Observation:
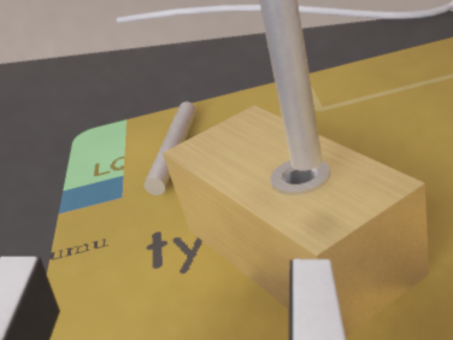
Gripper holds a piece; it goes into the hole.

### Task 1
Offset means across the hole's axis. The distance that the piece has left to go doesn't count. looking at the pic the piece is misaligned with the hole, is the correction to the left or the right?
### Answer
to the left
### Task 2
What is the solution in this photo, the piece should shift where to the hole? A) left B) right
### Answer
A
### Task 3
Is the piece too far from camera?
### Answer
No
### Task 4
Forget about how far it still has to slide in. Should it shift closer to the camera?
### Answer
No
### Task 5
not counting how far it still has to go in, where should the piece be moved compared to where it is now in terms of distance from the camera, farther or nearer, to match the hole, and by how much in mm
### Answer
farther, 12 mm
